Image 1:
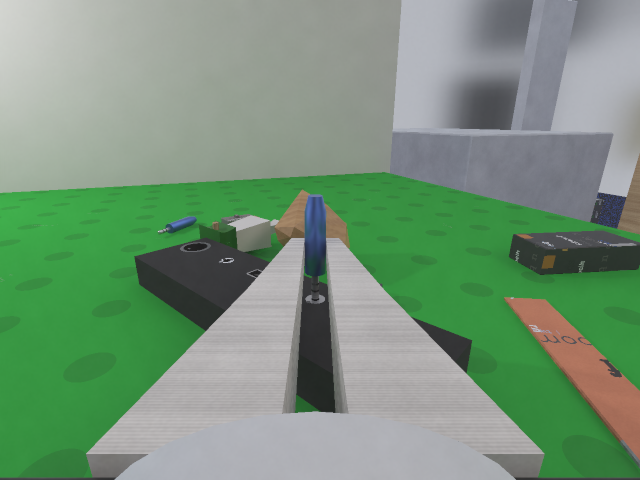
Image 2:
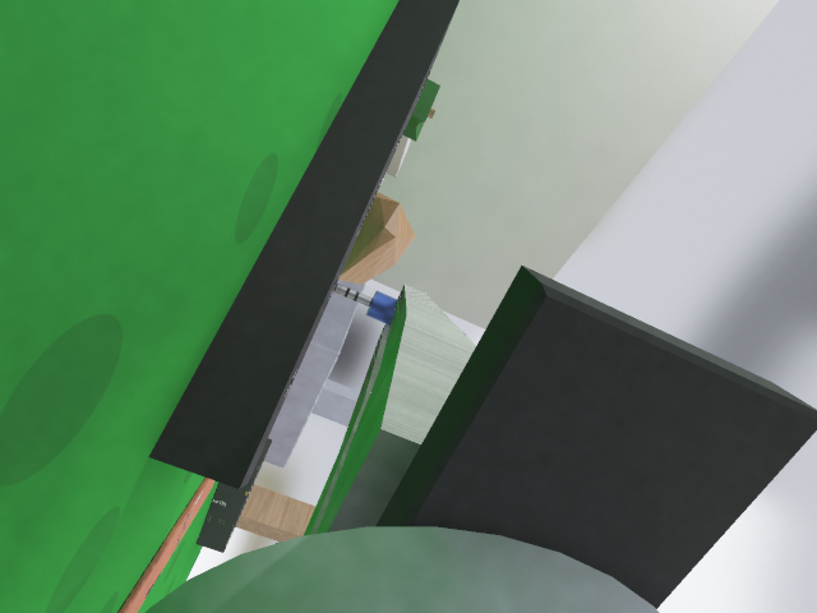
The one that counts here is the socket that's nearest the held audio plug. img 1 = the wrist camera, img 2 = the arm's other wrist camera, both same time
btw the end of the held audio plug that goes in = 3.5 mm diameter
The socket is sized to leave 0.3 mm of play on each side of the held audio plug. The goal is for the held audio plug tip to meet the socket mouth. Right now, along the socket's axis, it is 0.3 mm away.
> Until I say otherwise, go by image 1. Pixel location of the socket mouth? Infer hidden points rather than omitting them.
(315, 299)
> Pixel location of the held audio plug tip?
(315, 298)
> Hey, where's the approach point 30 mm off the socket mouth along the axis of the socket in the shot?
(315, 240)
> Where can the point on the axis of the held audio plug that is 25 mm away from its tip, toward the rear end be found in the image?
(315, 250)
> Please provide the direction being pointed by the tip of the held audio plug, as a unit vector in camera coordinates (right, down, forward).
[0.00, 0.94, 0.33]
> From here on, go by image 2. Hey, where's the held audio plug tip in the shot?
(334, 287)
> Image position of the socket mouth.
(334, 286)
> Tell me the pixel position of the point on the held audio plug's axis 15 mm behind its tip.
(373, 303)
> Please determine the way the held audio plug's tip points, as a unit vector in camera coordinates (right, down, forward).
[-0.91, -0.39, -0.14]
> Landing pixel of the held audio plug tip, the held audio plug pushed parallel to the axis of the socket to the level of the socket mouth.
(334, 286)
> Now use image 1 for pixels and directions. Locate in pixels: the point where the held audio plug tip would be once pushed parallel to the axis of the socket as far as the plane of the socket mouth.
(315, 299)
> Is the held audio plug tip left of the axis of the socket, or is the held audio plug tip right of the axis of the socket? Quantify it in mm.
0.0 mm
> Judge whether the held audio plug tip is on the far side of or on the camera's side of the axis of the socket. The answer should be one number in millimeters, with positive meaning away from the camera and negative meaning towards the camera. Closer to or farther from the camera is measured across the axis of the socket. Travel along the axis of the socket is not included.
0.0
